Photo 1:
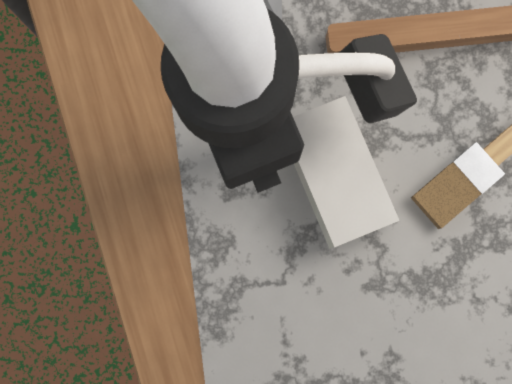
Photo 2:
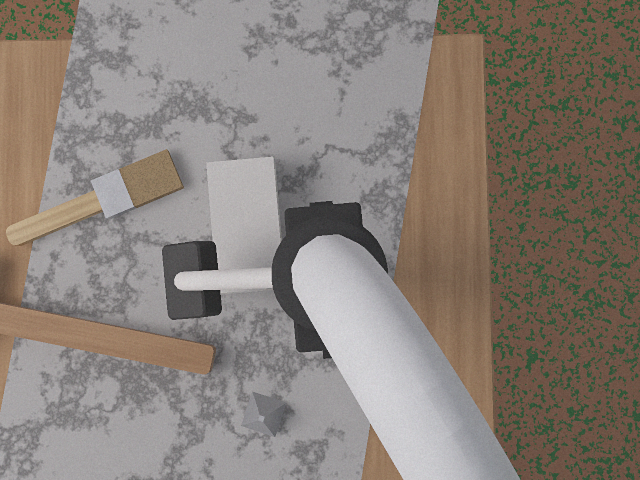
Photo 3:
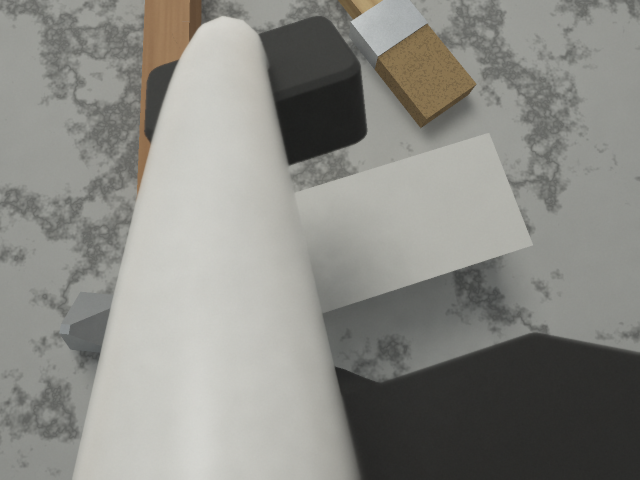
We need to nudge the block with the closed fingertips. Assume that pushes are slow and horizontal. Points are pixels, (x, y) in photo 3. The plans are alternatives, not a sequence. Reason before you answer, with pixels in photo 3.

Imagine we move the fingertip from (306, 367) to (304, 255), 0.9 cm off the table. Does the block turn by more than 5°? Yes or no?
Center of mass: (390, 229)
Looking along the push, its line passes 4.5 cm left of the center of mass.
Pushing on the left turns it clockwise.
Answer: Yes

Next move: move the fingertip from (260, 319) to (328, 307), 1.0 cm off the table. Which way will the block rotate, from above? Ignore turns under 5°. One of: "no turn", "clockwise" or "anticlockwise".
Center of mass: (390, 229)
Looking along the push, its line passes 3.3 cm right of the center of mass.
Pushing on the right turns it counterclockwise.
Answer: anticlockwise

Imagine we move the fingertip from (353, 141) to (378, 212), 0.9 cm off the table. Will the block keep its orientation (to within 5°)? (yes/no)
Center of mass: (390, 229)
Looking along the push, its line passes 0.1 cm right of the center of mass.
That leaves almost no lever to turn it.
Answer: yes
